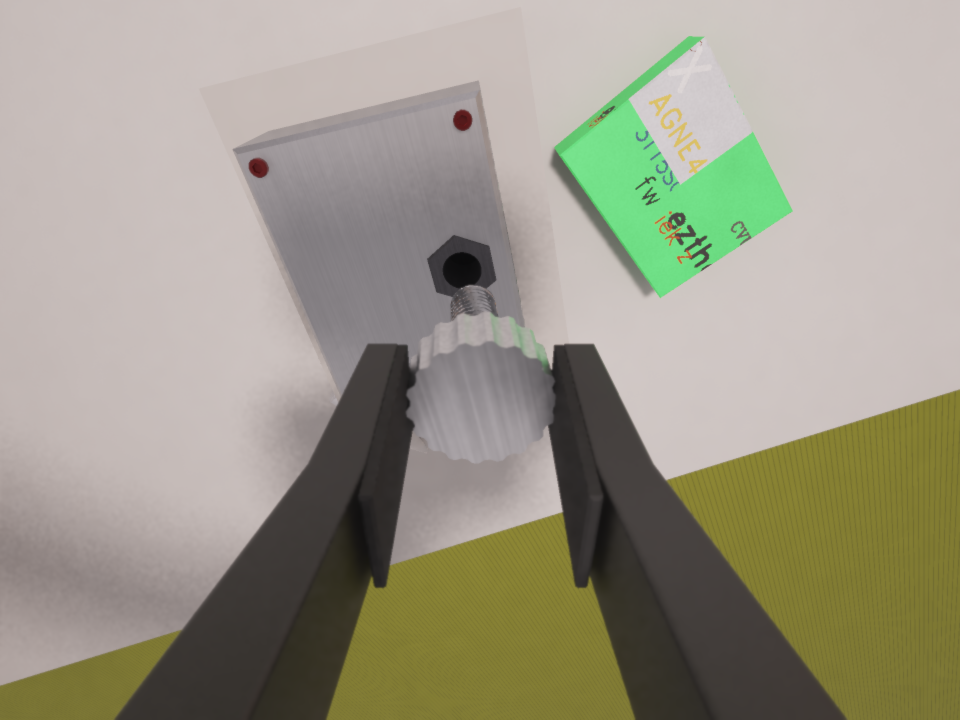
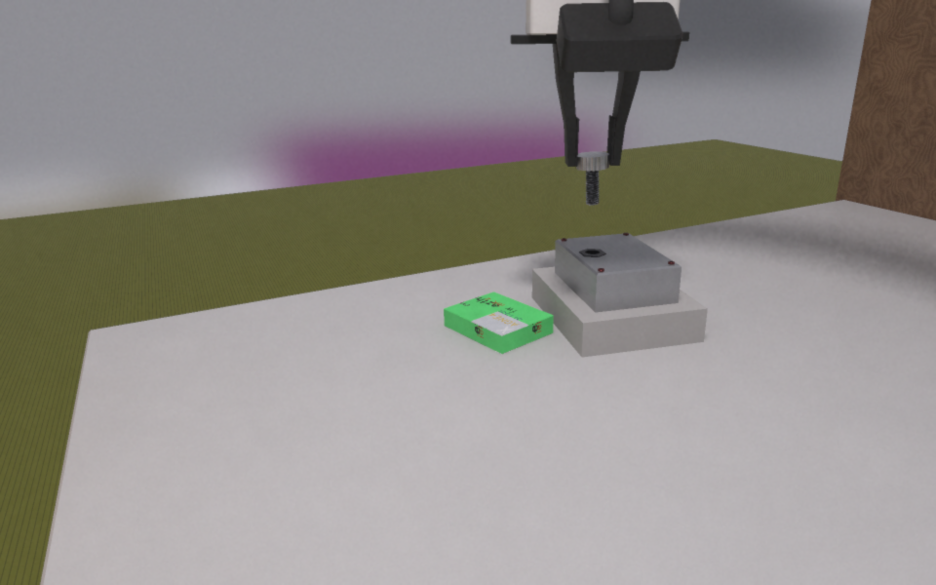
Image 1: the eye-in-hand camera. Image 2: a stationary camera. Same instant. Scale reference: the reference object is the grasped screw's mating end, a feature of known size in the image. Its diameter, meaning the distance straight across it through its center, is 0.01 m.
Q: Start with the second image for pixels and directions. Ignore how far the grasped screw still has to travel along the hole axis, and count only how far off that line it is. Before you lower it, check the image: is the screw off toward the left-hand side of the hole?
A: Yes

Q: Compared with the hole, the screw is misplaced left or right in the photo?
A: Left

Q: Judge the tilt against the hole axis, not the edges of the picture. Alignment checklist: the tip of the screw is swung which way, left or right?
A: right

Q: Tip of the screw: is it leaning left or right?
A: Right.

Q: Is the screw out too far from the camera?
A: No

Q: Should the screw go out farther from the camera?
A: Yes

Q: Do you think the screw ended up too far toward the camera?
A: Yes
